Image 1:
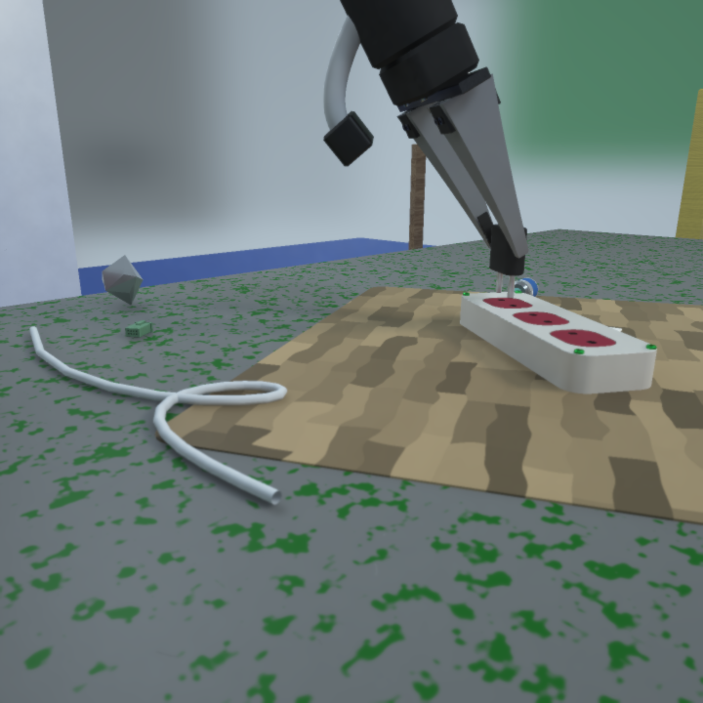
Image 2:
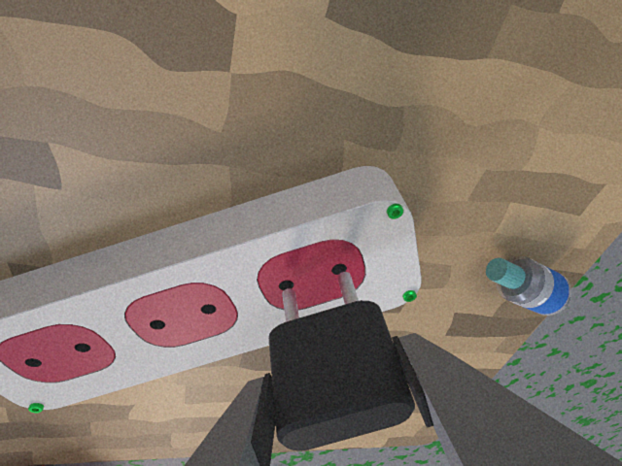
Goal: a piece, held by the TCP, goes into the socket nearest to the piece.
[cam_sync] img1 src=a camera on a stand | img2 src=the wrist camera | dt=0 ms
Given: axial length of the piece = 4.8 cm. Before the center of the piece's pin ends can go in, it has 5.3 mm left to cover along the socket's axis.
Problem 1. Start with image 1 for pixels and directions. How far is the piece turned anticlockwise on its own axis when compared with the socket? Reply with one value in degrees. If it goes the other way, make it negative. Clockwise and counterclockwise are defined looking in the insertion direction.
0
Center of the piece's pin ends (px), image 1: (504, 295)

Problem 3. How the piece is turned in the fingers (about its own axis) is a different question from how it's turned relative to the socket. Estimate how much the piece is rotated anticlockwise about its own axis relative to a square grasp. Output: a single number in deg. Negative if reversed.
0
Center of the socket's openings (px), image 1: (507, 302)
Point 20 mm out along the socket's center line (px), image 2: (322, 323)
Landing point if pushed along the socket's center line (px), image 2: (313, 272)
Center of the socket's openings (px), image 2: (312, 277)

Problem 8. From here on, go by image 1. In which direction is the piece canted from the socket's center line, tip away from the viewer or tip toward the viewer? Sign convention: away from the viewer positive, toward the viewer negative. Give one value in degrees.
0
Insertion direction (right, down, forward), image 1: [0.00, 0.95, 0.30]

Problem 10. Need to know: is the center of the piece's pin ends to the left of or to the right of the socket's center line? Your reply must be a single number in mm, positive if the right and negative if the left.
-2

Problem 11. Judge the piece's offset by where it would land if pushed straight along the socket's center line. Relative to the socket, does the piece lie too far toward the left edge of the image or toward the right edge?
It lies too far toward the left edge.
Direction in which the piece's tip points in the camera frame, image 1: [0.00, 0.95, 0.30]
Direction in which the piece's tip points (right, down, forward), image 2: [-0.15, -0.63, 0.77]
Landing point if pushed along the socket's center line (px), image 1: (503, 302)
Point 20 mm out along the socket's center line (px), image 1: (509, 274)
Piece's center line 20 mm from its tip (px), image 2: (326, 333)
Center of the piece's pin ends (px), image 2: (316, 283)

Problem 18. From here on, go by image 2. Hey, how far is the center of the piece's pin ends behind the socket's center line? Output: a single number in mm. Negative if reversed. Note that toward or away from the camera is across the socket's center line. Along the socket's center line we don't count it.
-2
